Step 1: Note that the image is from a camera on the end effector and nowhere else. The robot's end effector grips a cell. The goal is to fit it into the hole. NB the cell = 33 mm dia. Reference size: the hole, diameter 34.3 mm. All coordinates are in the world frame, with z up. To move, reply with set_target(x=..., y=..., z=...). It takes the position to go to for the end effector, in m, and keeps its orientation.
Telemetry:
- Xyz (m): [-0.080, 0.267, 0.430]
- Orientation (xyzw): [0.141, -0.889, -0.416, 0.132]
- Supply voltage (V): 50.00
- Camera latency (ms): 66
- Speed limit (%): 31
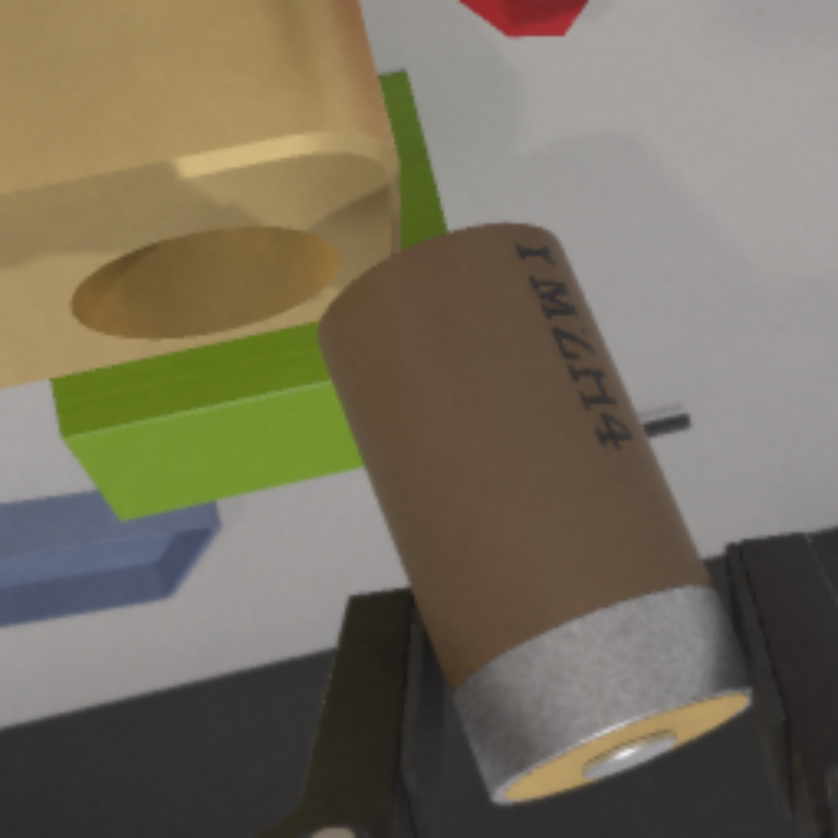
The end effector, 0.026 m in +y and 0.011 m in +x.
set_target(x=-0.069, y=0.293, z=0.430)
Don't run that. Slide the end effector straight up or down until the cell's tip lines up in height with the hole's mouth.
set_target(x=-0.080, y=0.267, z=0.421)
